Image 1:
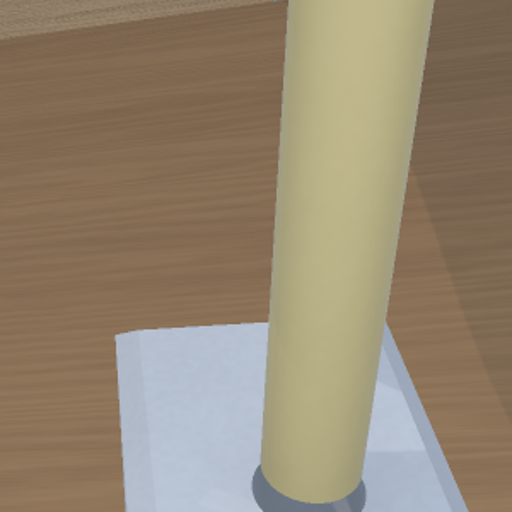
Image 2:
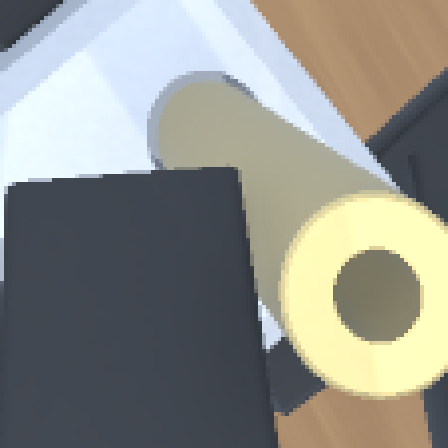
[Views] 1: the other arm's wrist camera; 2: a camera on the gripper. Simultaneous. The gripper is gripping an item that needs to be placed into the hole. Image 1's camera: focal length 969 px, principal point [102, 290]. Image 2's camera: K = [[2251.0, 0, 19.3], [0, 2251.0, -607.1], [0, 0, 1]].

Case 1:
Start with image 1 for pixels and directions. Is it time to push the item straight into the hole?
Yes. It's lined up and straight, so push it straight in.
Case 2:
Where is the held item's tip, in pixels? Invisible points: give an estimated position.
[310, 464]
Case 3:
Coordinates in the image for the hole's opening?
[308, 488]
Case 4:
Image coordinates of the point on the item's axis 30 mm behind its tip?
[352, 71]
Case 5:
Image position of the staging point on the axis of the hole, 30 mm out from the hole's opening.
[348, 113]
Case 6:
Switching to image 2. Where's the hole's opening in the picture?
[206, 134]
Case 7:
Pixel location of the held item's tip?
[210, 137]
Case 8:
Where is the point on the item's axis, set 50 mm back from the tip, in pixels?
[311, 232]
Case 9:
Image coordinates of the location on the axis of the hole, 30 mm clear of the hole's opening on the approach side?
[255, 180]
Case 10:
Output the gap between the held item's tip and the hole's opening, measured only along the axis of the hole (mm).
2 mm
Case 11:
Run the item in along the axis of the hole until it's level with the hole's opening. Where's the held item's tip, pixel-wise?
[206, 134]
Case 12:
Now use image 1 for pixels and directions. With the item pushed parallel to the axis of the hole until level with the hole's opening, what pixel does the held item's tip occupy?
[308, 488]
